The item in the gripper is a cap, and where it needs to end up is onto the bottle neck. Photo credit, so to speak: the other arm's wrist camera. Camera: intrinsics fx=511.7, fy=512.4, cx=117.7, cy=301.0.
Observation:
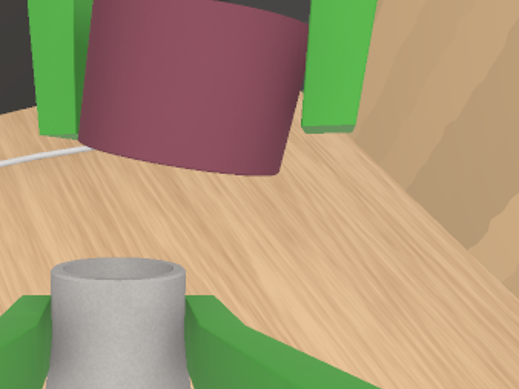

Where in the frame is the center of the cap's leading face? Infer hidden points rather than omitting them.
[177, 155]

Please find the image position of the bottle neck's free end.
[118, 267]

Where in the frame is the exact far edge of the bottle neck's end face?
[121, 257]

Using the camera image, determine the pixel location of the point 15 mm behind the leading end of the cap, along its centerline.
[191, 78]

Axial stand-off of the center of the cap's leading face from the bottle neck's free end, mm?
29.0 mm

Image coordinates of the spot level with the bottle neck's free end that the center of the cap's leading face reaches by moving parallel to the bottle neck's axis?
[173, 289]

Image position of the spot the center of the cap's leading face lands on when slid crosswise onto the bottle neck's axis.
[118, 159]

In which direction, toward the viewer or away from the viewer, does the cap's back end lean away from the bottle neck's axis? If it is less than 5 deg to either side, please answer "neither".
toward

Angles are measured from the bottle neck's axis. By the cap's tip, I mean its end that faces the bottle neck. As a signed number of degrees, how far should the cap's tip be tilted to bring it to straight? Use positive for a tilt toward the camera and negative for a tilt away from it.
+8°

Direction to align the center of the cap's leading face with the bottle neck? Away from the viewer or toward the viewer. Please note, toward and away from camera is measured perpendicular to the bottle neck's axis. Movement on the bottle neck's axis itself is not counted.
away

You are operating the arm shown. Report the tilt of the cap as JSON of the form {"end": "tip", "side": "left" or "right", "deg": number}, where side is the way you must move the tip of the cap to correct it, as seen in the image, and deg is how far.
{"end": "tip", "side": "right", "deg": 9}

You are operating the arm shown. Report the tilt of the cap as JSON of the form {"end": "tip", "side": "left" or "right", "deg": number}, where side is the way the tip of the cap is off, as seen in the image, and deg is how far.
{"end": "tip", "side": "left", "deg": 9}
